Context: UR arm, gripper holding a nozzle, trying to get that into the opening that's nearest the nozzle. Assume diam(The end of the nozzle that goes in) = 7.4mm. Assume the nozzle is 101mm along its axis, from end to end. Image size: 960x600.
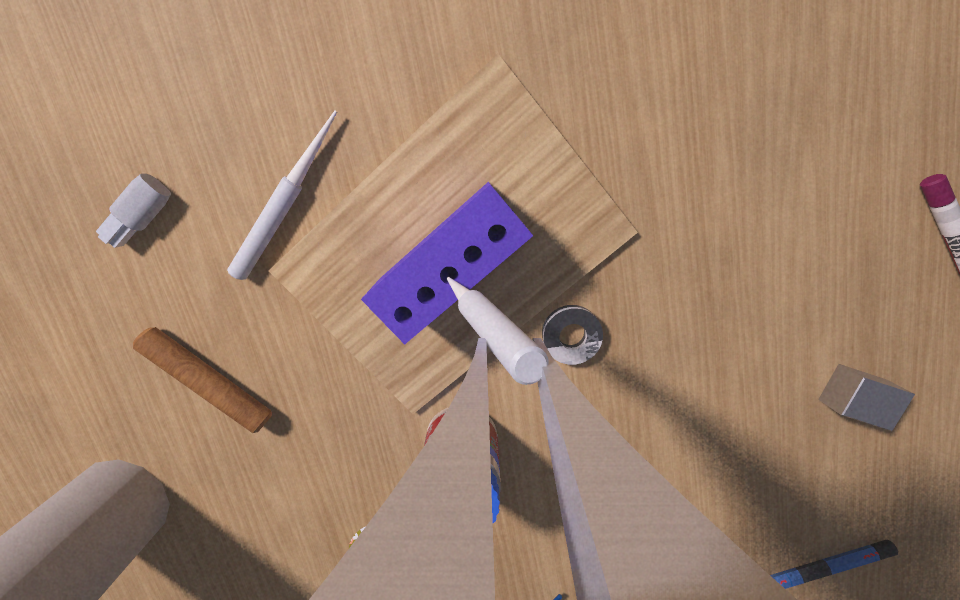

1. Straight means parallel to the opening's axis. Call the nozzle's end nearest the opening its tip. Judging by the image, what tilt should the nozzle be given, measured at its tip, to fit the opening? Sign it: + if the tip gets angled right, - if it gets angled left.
15°

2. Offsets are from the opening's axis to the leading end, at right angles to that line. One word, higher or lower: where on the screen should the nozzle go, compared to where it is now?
higher
